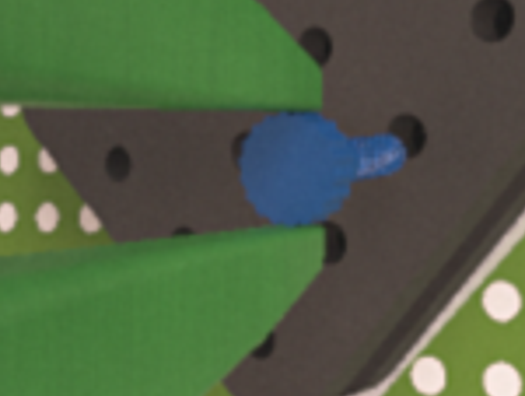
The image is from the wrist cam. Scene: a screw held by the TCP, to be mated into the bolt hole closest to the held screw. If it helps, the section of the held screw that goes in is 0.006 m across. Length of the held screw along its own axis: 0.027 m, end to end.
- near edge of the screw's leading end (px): (405, 153)
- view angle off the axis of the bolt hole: 30.4°
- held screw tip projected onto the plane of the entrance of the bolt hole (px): (405, 153)
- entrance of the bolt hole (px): (405, 136)
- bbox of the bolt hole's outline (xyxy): [386, 113, 426, 159]
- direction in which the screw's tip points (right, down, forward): [0.56, -0.04, 0.83]
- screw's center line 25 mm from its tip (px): (295, 168)
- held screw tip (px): (387, 154)
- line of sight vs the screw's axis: 27.7°
